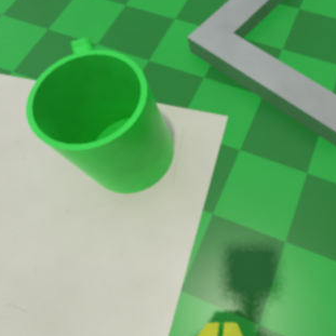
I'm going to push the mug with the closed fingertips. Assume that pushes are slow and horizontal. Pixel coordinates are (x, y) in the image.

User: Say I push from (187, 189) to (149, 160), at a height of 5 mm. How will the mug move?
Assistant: It slides along with almost no turn.
